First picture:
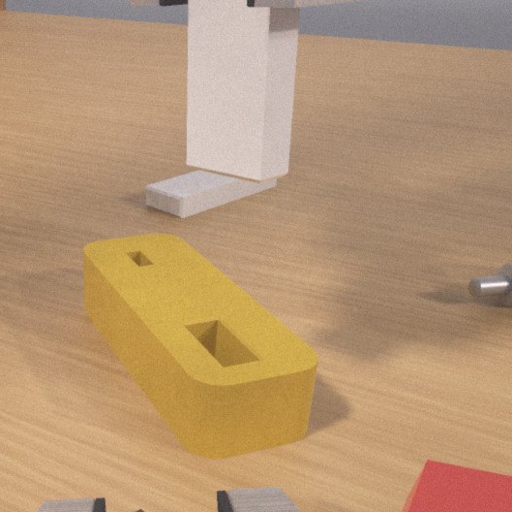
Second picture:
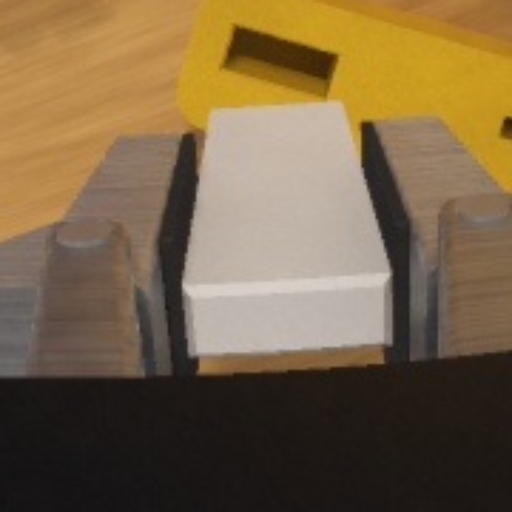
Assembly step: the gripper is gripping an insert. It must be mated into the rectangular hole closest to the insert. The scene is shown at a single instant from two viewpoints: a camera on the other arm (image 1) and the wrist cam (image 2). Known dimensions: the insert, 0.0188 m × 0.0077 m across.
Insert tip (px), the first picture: (235, 172)
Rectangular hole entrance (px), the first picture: (221, 340)
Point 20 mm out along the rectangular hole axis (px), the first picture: (228, 252)
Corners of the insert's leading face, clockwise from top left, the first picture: (192, 168), (213, 163), (281, 177), (259, 183)
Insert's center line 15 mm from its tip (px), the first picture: (238, 89)
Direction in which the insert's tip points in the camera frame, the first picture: [0.04, 0.88, 0.47]
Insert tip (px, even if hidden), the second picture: (277, 128)
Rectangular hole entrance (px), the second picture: (280, 63)
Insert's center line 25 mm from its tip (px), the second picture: (281, 192)
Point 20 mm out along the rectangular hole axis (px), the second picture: (275, 92)
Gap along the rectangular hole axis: 35 mm
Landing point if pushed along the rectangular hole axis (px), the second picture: (287, 69)
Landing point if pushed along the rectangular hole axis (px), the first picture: (221, 336)
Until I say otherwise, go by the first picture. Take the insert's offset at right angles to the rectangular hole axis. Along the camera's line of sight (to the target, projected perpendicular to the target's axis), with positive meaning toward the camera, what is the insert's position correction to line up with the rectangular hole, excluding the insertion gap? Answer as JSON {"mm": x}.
{"mm": 2}
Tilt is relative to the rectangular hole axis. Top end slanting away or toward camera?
away
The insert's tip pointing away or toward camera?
toward
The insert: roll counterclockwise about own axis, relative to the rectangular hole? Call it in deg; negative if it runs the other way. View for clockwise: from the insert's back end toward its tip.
20
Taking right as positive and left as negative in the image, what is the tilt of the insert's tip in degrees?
3°
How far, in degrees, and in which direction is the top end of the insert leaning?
3° to the left
